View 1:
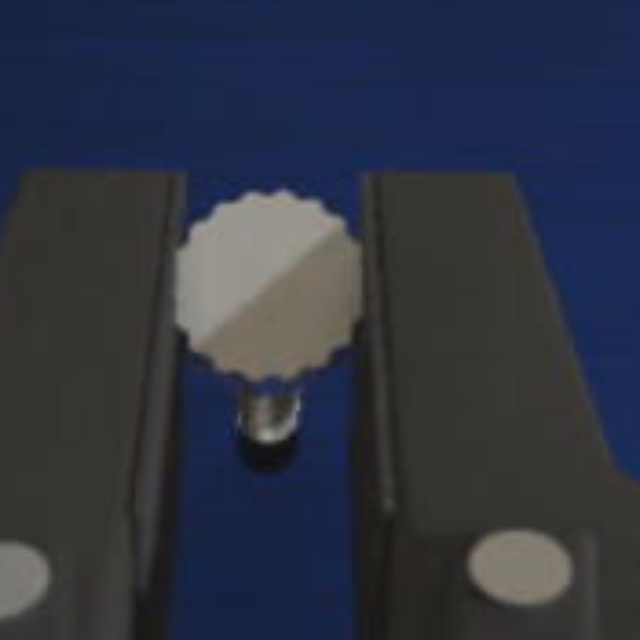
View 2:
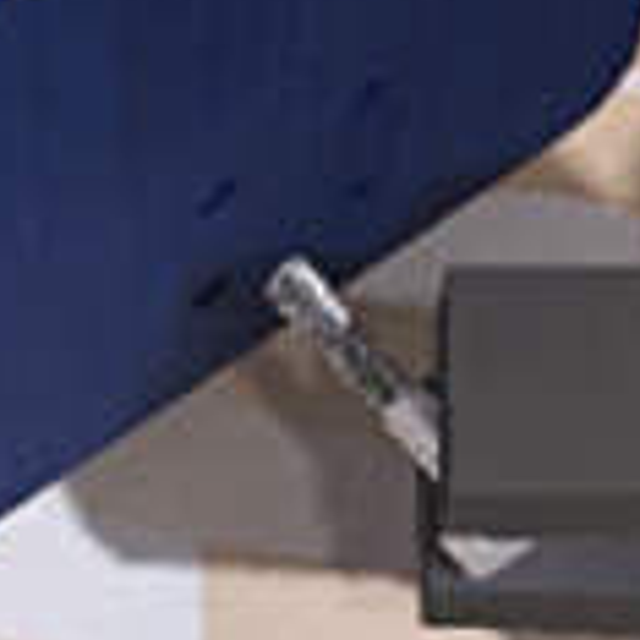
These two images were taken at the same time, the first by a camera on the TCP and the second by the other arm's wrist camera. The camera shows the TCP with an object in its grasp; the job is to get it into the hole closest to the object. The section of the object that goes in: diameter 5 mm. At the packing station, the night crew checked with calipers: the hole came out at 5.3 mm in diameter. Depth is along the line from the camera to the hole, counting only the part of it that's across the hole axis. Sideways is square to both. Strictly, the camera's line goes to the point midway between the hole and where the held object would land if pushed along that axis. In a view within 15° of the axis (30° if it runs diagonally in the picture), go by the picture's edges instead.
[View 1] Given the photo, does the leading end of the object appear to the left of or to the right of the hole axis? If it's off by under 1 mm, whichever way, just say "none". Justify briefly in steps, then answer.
Tip at [267, 411], hole at [267, 442]
Gap along the axis ≈ 10.9 mm
Pushed straight in, it lands at [266, 442]
Its miss has a component of 0.2 px left
Scale that way ≈ 12.07 px/mm
Offset = 0.2 / 12.07 = 0.0 mm
Final answer: none
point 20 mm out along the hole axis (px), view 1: [268, 382]
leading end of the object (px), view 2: [285, 275]
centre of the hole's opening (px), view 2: [216, 198]
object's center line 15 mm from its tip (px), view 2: [385, 385]
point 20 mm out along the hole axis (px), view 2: [344, 341]
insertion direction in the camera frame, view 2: [-0.61, -0.72, 0.34]
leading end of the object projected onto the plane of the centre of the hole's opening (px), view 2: [216, 198]
